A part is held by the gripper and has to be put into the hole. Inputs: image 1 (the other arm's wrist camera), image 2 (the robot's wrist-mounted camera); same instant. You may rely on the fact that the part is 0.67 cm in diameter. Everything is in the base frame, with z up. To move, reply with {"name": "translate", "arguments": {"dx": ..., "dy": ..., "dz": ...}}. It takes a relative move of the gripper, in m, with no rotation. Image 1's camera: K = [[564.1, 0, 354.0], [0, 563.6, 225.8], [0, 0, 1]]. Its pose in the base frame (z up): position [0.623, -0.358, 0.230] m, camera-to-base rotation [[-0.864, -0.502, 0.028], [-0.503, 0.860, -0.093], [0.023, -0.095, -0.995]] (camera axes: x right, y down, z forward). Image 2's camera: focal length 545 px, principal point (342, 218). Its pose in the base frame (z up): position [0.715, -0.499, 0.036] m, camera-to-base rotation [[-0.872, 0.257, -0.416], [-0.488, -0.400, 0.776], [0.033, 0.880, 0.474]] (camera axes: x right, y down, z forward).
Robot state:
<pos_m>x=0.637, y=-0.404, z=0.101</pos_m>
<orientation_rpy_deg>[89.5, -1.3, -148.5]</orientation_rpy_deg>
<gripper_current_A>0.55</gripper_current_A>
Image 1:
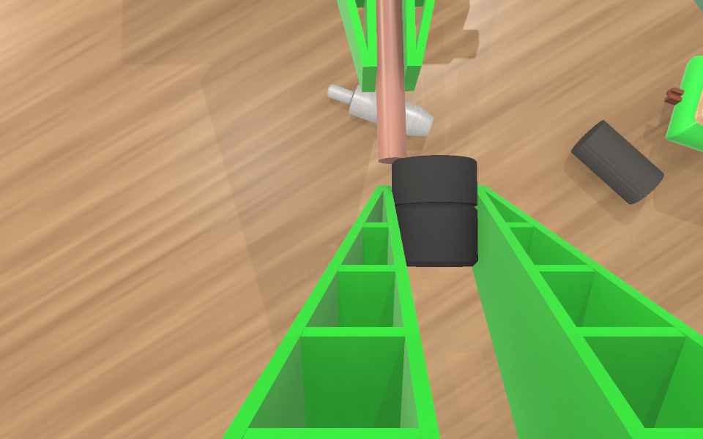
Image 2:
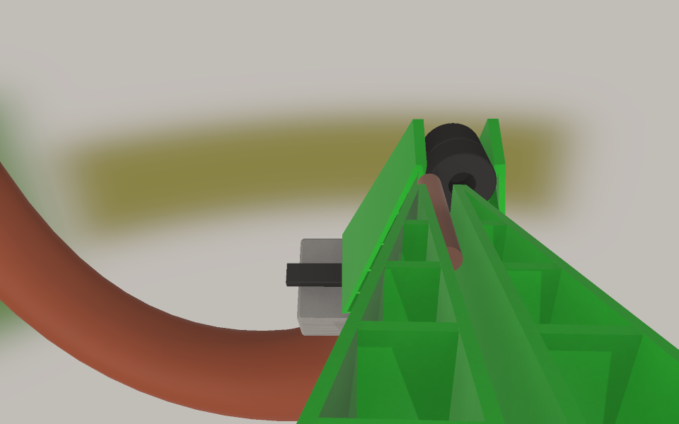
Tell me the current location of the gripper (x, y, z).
x=0.637, y=-0.404, z=0.101
